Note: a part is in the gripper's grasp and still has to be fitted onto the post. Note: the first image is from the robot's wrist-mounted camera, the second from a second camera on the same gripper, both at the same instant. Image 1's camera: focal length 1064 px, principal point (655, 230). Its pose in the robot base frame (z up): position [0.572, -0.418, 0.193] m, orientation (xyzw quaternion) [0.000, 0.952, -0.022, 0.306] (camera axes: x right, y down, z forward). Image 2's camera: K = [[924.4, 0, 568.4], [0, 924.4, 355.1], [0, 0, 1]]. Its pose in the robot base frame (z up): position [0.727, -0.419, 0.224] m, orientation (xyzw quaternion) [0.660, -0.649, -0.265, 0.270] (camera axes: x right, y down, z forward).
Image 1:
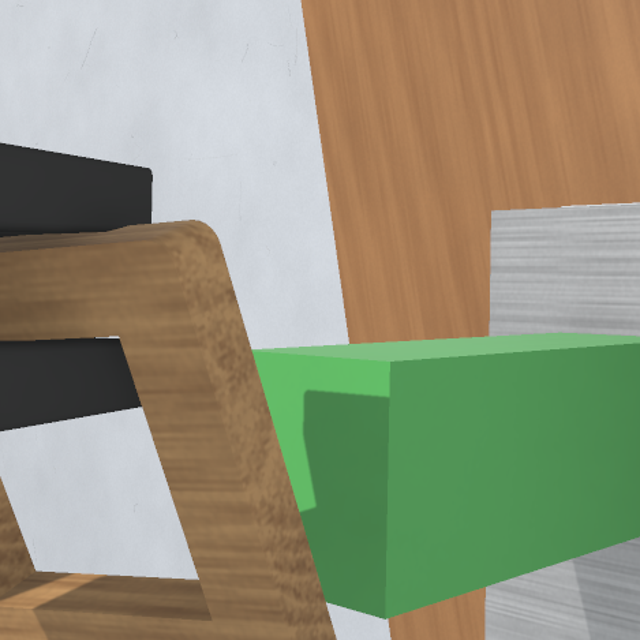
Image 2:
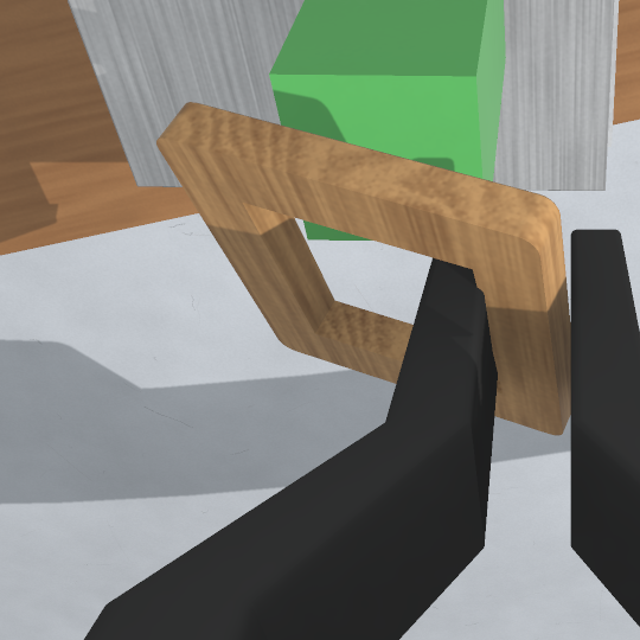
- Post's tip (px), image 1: (308, 475)
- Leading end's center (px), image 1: (96, 451)
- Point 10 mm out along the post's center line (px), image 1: (216, 490)
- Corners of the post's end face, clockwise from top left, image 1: (241, 350), (390, 361), (385, 619), (235, 576)
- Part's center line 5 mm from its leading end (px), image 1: (48, 482)
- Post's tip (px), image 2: (385, 164)
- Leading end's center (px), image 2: (404, 268)
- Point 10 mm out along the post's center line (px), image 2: (373, 211)
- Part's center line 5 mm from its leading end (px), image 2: (383, 305)
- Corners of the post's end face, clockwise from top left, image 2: (269, 74), (476, 76), (486, 241), (307, 240)
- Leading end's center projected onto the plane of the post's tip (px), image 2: (425, 161)
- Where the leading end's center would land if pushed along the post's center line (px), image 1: (306, 425)

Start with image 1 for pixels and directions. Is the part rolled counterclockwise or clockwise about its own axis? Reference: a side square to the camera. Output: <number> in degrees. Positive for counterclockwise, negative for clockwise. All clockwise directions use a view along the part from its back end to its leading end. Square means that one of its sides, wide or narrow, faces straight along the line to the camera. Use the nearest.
-24.1

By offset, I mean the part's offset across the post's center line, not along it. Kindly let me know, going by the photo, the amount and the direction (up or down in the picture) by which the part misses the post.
Up, 5.0 mm

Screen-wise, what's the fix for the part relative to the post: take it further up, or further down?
Take it further down on the screen.

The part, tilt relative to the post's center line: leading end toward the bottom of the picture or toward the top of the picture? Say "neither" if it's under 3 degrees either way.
Up

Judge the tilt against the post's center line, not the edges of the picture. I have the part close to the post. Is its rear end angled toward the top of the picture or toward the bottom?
Bottom

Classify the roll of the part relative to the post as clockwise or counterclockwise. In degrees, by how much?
Counterclockwise, 0.6 degrees

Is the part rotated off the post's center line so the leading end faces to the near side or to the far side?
Far side

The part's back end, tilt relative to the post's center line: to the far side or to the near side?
Near side
